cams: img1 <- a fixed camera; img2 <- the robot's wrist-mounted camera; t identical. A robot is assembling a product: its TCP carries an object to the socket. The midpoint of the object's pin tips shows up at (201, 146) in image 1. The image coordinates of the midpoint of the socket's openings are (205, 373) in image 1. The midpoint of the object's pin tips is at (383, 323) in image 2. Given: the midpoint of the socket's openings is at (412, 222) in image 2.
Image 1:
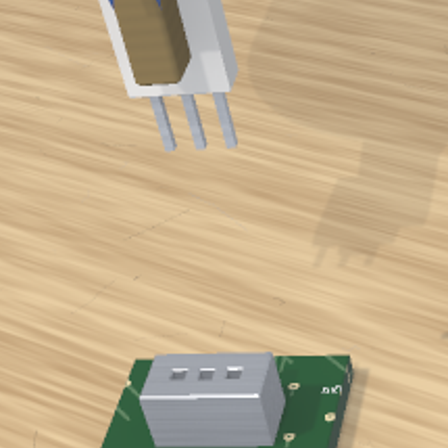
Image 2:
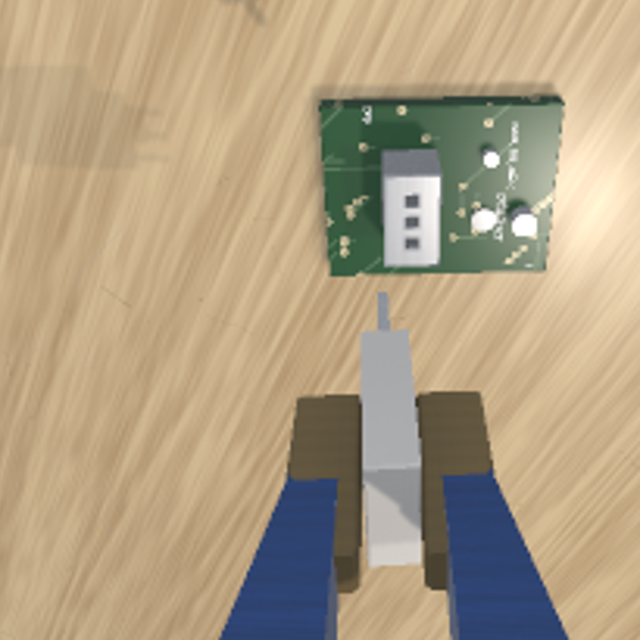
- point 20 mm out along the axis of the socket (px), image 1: (178, 284)
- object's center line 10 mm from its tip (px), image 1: (186, 92)
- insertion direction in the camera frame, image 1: [0.13, 0.72, 0.68]
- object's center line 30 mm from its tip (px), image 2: (392, 495)
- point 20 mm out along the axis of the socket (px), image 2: (418, 279)
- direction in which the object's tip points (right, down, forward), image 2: [-0.05, -0.47, 0.88]
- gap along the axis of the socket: 42.3 mm
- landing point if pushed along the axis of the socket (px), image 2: (379, 189)
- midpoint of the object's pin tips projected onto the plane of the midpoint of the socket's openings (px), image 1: (256, 348)
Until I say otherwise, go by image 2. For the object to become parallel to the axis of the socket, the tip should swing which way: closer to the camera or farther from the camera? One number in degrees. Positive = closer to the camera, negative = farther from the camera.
0
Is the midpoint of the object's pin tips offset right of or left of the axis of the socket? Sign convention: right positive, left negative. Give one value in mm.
-6.1
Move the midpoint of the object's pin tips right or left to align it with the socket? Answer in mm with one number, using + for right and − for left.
6.1
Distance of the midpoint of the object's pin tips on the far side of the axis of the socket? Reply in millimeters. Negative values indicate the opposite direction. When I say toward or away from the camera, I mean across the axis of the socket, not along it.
-8.3
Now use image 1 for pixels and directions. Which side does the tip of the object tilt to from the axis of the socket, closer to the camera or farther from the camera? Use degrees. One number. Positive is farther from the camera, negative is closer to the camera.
1
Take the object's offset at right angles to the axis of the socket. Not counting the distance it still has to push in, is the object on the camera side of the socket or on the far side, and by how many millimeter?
On the far side, 2.9 mm.
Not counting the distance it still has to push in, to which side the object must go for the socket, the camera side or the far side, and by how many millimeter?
To the camera side, 2.9 mm.
